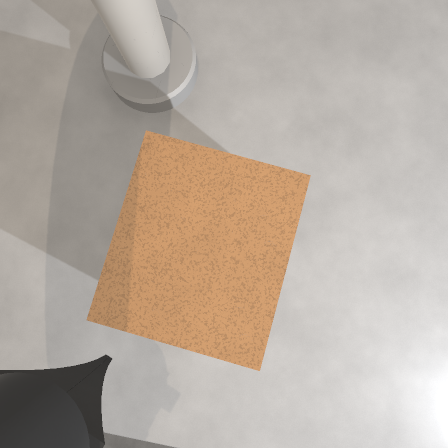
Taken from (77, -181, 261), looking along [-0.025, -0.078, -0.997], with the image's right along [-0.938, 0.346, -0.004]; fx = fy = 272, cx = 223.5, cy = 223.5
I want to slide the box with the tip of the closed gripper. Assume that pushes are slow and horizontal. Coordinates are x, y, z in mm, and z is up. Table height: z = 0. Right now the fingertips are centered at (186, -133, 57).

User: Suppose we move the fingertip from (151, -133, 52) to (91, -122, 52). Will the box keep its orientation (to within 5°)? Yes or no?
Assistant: No
